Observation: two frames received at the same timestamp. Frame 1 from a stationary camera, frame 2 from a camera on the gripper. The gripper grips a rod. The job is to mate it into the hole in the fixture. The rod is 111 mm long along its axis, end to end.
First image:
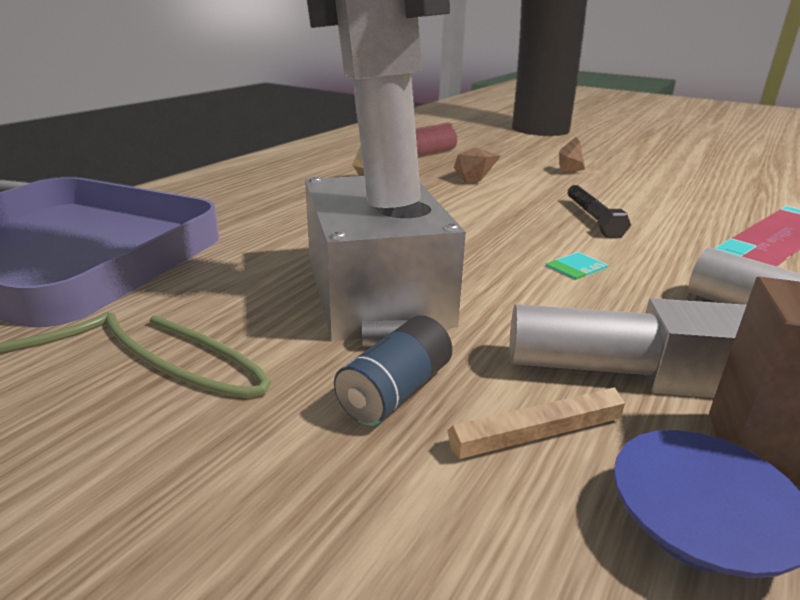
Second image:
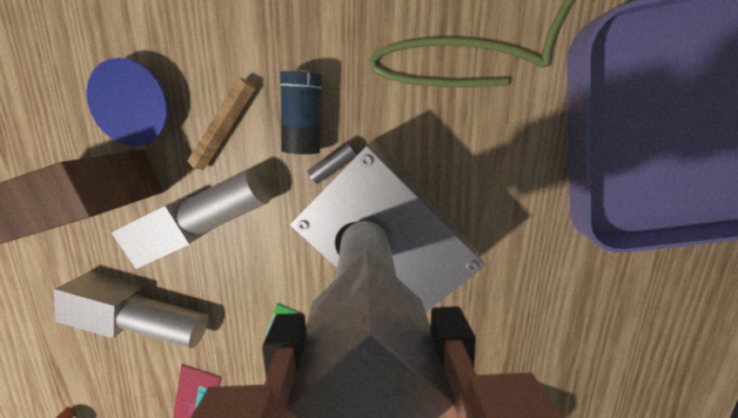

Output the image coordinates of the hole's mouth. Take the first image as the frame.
(403, 208)

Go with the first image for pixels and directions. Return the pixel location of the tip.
(394, 199)

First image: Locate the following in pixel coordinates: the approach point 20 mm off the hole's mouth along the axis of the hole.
(404, 170)

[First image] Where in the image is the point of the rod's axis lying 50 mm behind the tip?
(383, 97)

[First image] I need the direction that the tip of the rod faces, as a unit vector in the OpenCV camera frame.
[0.09, 0.90, 0.43]

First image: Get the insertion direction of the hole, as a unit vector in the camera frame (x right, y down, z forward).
[-0.02, 0.88, 0.48]

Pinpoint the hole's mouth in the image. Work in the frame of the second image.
(358, 244)

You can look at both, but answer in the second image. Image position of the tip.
(365, 243)

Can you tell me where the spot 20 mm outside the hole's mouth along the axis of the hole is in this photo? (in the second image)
(353, 258)

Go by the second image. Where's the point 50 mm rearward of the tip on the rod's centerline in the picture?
(366, 286)

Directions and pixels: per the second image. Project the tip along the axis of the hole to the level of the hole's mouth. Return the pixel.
(365, 240)

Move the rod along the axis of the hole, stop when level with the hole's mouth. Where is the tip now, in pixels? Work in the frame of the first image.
(393, 208)

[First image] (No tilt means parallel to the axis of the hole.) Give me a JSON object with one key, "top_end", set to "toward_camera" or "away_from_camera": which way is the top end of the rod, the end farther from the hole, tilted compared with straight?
{"top_end": "away_from_camera"}

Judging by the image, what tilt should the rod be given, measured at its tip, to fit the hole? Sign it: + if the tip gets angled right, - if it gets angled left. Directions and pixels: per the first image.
-7°

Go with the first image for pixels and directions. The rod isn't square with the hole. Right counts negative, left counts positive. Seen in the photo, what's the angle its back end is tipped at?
7°

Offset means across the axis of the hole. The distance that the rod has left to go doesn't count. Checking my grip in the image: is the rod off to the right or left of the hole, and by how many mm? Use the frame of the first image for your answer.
Left, 5 mm
